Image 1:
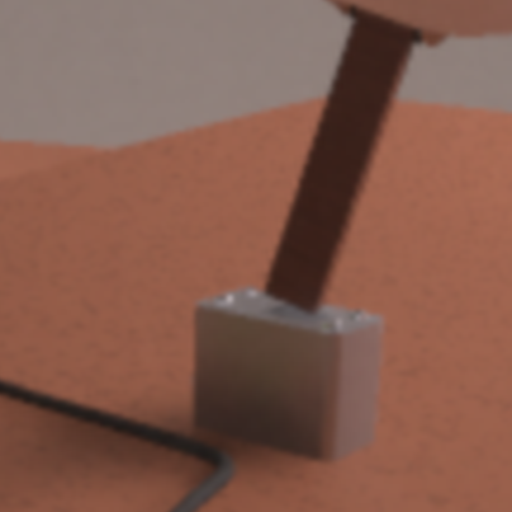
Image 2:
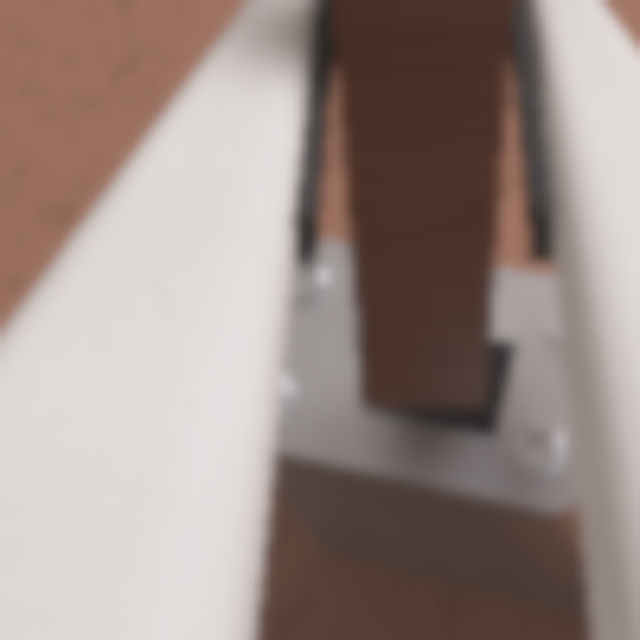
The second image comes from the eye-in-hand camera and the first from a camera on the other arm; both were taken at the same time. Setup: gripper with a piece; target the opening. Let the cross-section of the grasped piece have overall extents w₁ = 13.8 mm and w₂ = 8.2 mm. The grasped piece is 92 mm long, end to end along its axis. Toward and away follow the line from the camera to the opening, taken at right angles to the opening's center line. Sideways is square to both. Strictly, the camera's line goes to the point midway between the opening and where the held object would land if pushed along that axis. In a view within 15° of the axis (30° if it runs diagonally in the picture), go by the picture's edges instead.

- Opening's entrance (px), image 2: (442, 376)
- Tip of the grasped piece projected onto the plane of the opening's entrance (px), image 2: (431, 381)
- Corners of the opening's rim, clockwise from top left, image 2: (392, 319), (518, 342), (495, 438), (365, 411)
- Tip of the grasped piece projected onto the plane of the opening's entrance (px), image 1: (292, 313)
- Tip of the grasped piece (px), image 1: (293, 299)

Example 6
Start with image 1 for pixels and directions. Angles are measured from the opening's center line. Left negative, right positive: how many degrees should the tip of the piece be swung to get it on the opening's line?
14°

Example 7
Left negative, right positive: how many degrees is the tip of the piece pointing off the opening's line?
-14°
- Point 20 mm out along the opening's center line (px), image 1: (302, 235)
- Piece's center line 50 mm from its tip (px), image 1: (355, 114)
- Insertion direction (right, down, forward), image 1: [-0.06, 0.92, 0.39]
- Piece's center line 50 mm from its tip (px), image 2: (423, 153)
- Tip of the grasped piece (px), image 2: (423, 367)
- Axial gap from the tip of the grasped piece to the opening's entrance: 3.5 mm
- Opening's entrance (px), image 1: (297, 313)

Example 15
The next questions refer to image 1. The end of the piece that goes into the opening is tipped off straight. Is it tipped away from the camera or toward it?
away

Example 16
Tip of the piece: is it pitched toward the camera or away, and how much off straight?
Away, 9°

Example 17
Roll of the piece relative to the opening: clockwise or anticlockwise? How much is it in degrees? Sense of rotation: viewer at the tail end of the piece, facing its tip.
Anticlockwise, 17°

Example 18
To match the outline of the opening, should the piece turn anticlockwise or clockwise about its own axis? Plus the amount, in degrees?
Clockwise, 17°

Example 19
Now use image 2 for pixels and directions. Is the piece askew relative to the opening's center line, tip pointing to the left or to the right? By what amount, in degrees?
Left, 11°

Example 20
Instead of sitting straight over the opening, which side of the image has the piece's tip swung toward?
Left
